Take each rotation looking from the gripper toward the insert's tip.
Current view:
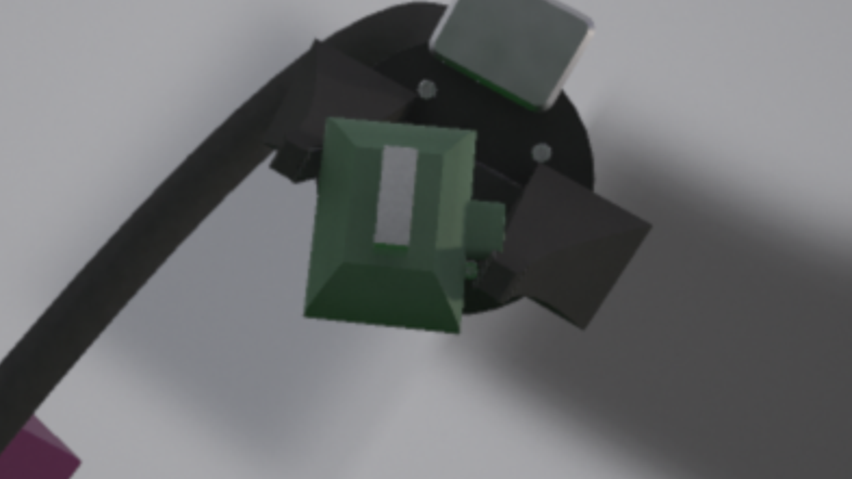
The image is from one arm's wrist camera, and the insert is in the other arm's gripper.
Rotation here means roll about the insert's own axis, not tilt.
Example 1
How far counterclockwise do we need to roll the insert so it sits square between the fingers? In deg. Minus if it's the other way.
25
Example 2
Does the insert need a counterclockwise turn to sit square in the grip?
Yes
